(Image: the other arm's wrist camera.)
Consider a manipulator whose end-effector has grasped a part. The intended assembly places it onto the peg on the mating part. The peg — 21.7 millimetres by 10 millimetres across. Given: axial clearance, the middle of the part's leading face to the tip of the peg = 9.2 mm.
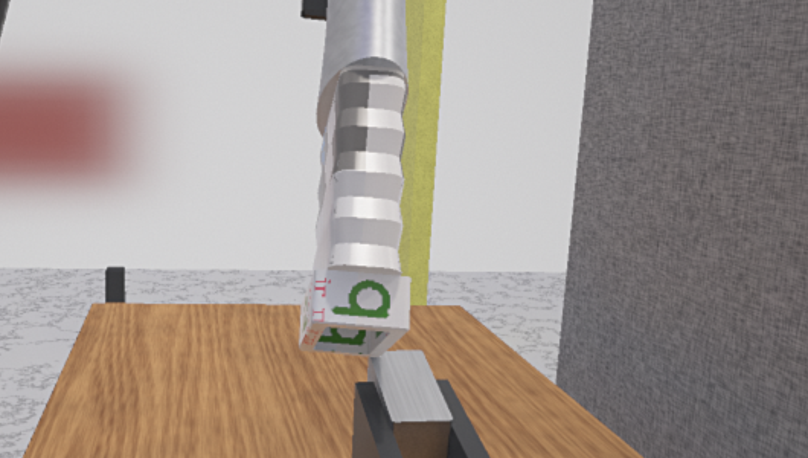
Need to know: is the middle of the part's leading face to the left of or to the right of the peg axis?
left

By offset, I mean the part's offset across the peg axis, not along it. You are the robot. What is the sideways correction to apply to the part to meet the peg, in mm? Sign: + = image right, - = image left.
+10.4 mm

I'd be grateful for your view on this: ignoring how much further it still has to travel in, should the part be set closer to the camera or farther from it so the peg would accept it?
farther

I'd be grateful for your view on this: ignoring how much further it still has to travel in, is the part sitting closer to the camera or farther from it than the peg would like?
closer

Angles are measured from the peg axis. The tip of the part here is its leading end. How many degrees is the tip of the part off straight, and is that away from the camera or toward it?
41°, toward the camera

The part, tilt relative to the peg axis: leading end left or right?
right

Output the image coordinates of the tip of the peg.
[408, 383]

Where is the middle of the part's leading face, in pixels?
[349, 341]

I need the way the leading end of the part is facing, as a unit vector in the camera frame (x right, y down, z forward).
[-0.09, 0.96, -0.28]

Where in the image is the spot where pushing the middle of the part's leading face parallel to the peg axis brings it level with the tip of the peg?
[346, 387]

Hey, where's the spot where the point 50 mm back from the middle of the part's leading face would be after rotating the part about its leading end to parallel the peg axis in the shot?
[364, 42]
